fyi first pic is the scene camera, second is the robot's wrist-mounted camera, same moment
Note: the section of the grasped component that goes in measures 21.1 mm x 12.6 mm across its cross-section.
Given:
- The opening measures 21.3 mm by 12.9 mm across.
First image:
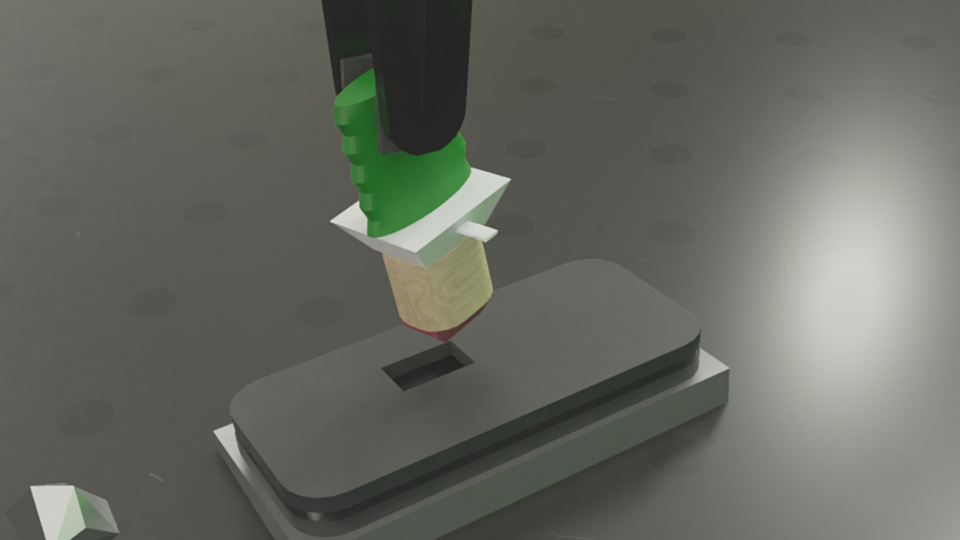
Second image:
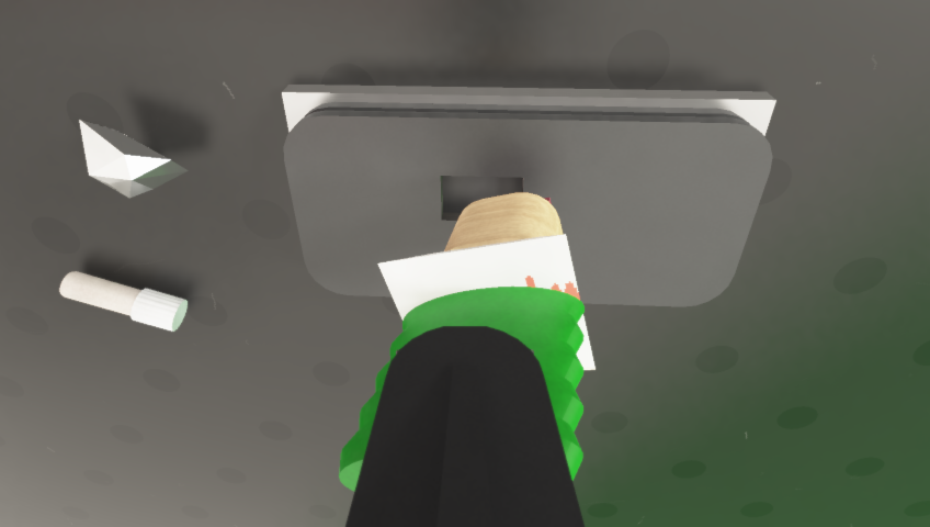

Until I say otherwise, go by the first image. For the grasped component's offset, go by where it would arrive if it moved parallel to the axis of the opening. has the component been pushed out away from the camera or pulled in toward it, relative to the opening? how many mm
pushed out away from the camera, 3 mm
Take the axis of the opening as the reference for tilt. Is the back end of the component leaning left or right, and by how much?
Left, 7°
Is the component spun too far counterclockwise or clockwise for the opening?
Counterclockwise
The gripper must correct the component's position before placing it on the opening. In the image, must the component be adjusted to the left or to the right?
To the left
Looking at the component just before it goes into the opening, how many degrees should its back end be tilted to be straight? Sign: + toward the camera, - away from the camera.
-4°
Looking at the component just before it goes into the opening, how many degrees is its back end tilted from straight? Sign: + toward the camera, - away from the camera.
+4°
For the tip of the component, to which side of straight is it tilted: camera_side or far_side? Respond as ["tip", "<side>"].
["tip", "far_side"]
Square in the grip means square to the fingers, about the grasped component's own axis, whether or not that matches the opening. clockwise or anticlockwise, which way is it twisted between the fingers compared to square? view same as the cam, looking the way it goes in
anticlockwise
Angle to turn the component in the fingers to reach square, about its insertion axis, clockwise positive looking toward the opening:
+17°
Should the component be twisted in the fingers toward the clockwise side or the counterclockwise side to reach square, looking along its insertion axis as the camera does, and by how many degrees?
the clockwise side, 17 degrees
